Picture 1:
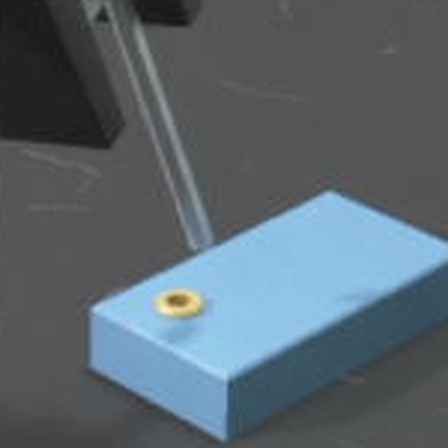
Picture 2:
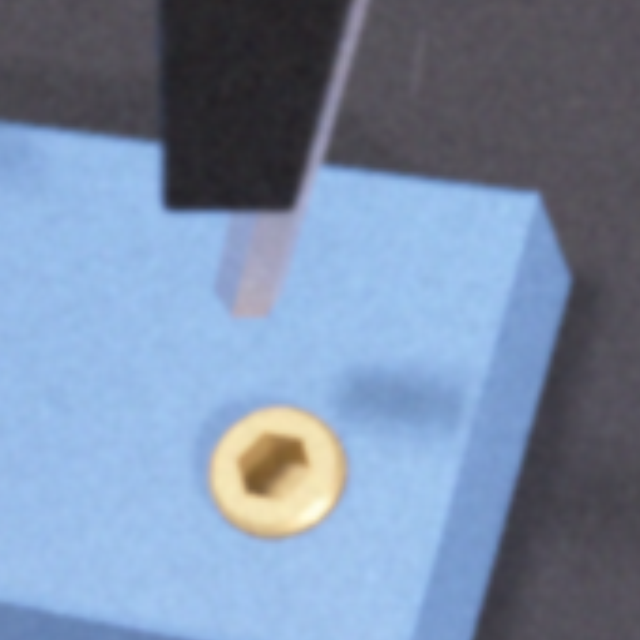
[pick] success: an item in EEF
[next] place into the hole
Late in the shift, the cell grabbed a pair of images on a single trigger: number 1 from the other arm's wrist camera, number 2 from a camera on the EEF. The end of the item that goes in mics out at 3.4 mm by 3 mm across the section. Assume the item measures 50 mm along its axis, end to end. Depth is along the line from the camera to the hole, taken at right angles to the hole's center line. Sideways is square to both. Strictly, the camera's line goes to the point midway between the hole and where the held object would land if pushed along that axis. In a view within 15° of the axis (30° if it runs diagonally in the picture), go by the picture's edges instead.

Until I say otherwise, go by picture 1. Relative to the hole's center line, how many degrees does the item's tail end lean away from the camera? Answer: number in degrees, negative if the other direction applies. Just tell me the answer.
-14

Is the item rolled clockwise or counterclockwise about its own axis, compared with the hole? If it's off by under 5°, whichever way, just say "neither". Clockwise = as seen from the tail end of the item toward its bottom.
Counterclockwise

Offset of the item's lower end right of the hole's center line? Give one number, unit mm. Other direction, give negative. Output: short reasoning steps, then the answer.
Bottom at (202, 244), hole at (178, 300)
Gap along the axis ≈ 11.2 mm
Pushed straight in, it lands at (200, 312)
Its miss has a component of 21.8 px right
Scale that way ≈ 6.9 px/mm
Offset = 21.8 / 6.9 = 3.2 mm
Answer: 3.2

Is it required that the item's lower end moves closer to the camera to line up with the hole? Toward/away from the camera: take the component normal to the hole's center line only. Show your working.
Picture 1: bottom at (202, 244), hole at (178, 300)
Picture 2: bottom at (248, 290), hole at (273, 466)
Let g be the gap along the axis, d the offset away from picture 1's camera, and s the offset to the right in picture 1
s ≈ 3.2 mm
In picture 1 it looks 8.0 mm out along the axis: 0.86 g + 0.5 d = 8.0
In picture 2 it looks 3.4 mm across the axis (right is positive): -1.0 d + 0.02 s = 3.4
Solving: g = 11.2 mm, d = -3.3 mm
Answer: No

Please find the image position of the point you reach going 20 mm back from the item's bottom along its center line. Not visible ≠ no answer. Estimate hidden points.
(165, 139)

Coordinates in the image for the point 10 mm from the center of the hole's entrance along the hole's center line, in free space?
(180, 240)

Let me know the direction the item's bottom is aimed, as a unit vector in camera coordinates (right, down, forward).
[0.30, 0.66, 0.68]

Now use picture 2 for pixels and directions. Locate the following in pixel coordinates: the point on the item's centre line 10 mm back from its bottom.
(266, 218)

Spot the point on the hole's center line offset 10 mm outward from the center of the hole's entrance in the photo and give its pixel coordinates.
(223, 383)

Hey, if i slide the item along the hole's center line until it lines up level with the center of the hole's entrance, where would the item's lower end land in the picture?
(302, 386)

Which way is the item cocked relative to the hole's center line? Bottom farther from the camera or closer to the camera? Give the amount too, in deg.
16° farther

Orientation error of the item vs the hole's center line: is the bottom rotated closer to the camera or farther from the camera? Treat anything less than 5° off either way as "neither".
Farther
